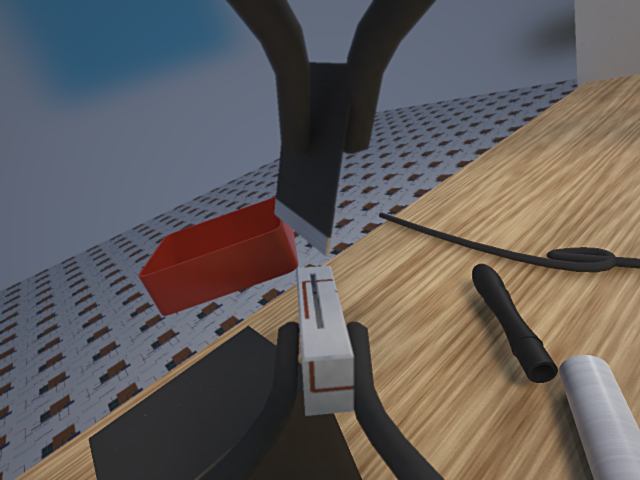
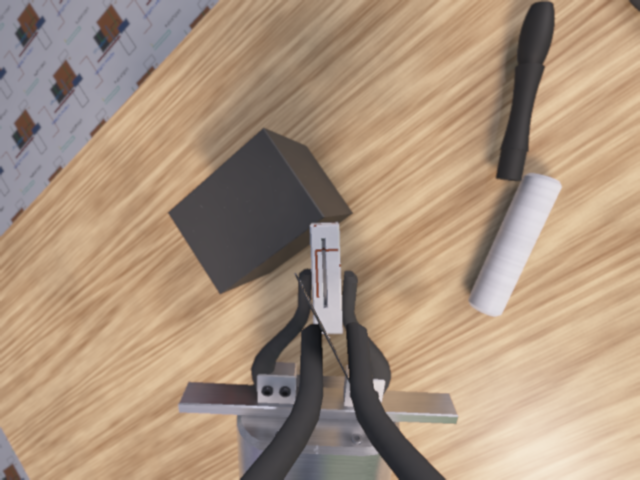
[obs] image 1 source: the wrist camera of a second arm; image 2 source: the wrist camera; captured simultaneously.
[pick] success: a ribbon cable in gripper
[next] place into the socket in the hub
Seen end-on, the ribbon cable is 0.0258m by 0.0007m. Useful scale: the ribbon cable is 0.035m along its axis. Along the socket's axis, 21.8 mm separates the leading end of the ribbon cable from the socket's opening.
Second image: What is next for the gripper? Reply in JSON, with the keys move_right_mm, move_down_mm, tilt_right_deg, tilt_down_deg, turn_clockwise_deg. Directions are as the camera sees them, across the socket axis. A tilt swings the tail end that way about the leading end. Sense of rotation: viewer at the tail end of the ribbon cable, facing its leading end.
{"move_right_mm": 3.5, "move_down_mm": -7.1, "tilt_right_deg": -9, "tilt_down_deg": 1, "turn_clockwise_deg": 24}
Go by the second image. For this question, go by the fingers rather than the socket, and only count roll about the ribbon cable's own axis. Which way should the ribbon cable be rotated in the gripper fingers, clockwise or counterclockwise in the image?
Clockwise
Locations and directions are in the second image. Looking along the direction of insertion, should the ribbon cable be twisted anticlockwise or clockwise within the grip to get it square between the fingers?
clockwise
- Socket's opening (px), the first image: (315, 297)
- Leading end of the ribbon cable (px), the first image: (298, 232)
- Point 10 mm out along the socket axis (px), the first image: (314, 264)
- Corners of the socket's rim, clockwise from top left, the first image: (309, 274), (314, 273), (323, 327), (317, 328)
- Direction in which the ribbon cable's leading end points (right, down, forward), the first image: [-0.13, 0.92, 0.37]
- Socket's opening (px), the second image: (324, 273)
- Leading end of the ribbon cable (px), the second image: (313, 307)
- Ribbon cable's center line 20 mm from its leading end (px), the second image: (321, 326)
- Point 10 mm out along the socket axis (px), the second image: (324, 278)
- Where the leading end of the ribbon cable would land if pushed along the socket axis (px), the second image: (315, 292)
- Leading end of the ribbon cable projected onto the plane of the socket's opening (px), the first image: (302, 313)
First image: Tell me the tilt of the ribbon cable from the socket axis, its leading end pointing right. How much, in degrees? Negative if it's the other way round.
-9
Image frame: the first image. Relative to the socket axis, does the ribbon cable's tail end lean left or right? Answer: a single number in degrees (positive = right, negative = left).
9
